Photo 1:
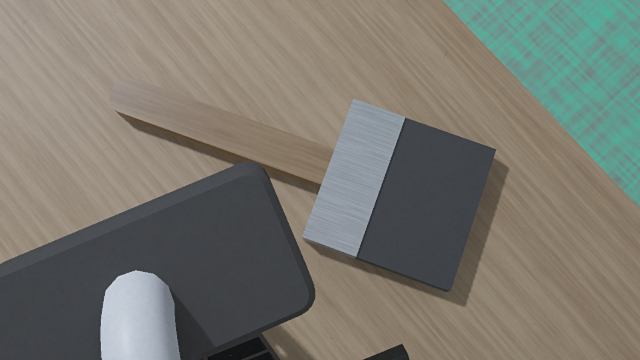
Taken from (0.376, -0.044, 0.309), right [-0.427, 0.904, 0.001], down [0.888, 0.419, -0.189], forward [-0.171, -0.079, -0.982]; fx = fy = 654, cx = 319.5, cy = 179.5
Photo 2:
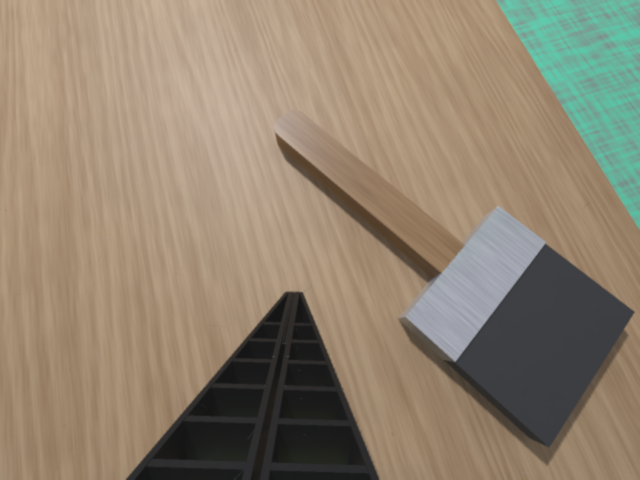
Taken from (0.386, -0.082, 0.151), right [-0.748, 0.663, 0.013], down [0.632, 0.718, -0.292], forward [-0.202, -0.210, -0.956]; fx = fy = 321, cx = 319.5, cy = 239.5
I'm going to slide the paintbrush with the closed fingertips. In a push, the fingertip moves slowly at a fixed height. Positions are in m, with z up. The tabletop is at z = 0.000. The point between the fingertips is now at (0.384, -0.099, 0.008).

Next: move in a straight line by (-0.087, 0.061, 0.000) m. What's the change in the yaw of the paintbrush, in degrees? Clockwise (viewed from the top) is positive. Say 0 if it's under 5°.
-29
